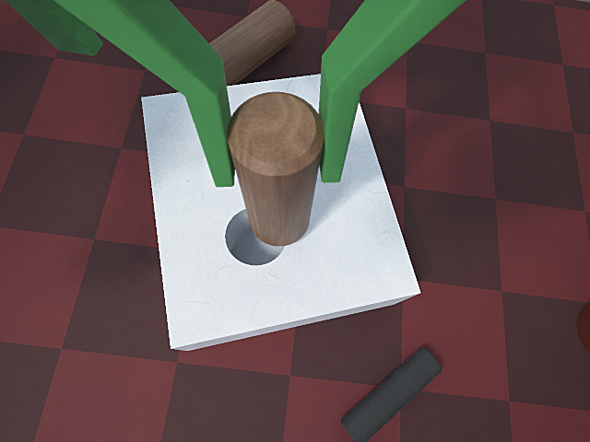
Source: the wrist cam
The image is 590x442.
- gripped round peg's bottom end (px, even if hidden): x=279, y=219
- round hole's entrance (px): x=256, y=235
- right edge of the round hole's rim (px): x=286, y=236
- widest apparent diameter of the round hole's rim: 62 px
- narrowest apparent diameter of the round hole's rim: 58 px
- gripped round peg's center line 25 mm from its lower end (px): x=278, y=191
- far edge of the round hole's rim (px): x=257, y=207
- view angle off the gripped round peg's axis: 19.6°
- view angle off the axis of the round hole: 17.4°
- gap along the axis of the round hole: 2.7 mm
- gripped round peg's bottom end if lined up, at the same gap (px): x=255, y=233
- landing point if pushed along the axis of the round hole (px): x=279, y=221
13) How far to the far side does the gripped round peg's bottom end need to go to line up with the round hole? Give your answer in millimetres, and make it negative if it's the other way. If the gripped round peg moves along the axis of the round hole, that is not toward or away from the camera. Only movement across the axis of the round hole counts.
-5.7
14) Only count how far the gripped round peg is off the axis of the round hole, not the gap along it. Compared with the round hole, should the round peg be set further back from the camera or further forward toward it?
Further forward
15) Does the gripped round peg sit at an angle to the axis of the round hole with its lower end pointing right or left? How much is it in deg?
3.2° right
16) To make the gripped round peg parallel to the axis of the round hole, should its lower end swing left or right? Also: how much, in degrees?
3.2° left
